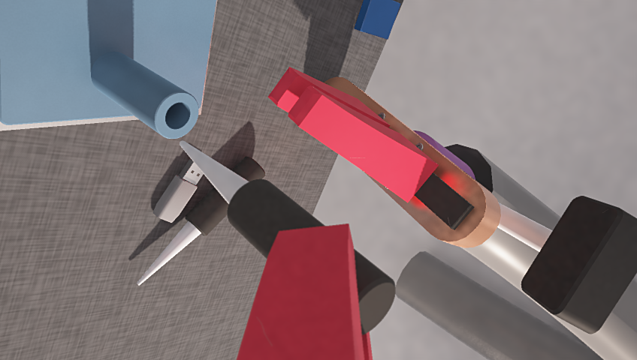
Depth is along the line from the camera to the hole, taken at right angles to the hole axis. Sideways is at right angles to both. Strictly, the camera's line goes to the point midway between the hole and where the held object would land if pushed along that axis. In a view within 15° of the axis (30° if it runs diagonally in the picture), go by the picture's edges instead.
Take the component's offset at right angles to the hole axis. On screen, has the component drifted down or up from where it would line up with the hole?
Down
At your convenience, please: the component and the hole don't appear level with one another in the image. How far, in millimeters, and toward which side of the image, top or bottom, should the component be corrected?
Toward the top, 7.8 mm
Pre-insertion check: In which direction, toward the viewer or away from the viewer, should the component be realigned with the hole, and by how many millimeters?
Away from the viewer, 5.1 mm
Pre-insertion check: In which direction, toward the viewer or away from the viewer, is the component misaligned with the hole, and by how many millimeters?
Toward the viewer, 5.1 mm
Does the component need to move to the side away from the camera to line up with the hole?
Yes
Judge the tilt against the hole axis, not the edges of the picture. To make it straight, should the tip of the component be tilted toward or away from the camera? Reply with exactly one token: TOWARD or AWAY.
TOWARD
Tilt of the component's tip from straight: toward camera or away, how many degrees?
Away, 6°
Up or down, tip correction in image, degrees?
Down 4°
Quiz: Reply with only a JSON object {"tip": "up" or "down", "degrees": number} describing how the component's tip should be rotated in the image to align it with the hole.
{"tip": "down", "degrees": 4}
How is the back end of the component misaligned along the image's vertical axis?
Tilted down
